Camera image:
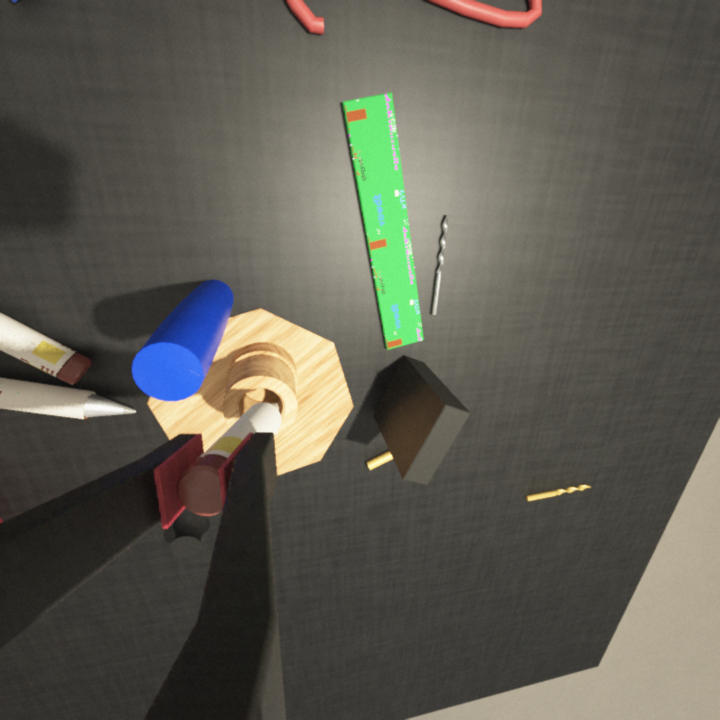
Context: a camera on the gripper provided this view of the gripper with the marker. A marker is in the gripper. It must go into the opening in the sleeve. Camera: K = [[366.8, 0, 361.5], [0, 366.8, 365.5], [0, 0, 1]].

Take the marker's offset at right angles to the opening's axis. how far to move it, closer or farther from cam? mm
farther, 4.1 mm
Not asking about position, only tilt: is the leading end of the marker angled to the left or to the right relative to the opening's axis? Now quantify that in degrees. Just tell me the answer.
Right, 15°
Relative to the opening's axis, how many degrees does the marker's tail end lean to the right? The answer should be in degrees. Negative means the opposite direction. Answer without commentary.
-15
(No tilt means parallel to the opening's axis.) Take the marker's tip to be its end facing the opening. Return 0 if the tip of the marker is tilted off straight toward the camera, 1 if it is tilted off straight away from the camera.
1
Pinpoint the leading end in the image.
[276, 403]
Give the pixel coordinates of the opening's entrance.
[260, 408]
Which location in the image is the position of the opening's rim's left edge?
[238, 408]
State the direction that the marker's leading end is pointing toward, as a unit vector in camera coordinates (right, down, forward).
[0.02, -0.20, 0.98]
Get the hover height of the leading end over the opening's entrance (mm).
1.6 mm
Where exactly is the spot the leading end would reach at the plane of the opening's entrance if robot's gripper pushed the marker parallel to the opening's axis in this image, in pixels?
[276, 402]
